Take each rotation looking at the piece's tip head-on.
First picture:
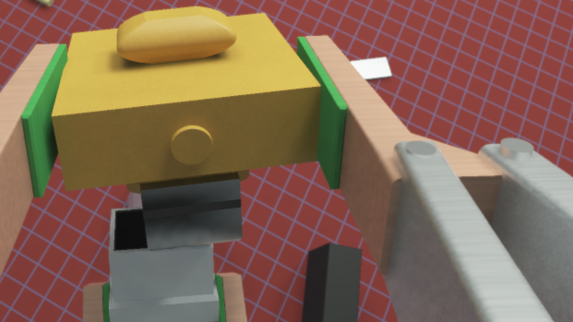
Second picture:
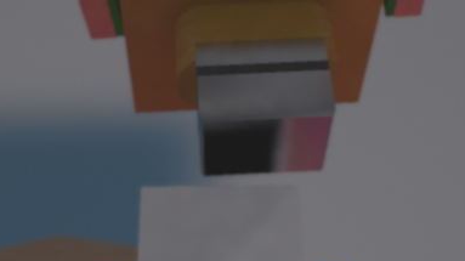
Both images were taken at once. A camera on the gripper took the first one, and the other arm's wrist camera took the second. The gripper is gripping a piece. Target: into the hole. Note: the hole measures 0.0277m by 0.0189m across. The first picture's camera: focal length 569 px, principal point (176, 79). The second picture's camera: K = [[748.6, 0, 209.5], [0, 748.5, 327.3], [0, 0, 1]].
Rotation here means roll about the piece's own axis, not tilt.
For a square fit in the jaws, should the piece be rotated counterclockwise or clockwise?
Counterclockwise
